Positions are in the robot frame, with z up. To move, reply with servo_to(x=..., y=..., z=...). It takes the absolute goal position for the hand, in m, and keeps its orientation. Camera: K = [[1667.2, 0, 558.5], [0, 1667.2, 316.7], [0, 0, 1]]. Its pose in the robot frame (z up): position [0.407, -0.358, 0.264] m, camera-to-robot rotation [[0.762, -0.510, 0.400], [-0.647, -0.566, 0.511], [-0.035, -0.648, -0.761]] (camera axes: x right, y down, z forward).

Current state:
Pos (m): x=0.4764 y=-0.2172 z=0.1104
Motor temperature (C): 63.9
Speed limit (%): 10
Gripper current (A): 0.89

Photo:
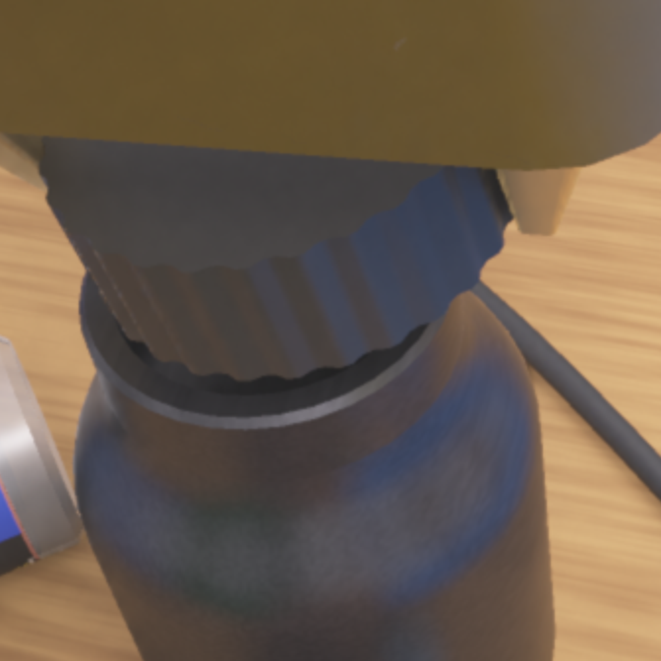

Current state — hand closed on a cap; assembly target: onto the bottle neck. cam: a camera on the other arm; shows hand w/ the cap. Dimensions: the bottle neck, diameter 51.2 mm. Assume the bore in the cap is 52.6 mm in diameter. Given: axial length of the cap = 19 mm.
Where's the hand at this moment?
x=0.4764 y=-0.2172 z=0.1104
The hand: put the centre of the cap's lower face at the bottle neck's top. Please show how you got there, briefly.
Now at x=0.4764 y=-0.2172 z=0.1104
Move by x=-0.0052 y=0.0056 z=-0.0127
x: 0.4764 - 0.0052 = 0.4712
y: -0.2172 + 0.0056 = -0.2116
z: 0.1104 - 0.0127 = 0.0977
Answer: servo_to(x=0.4712, y=-0.2116, z=0.0977)
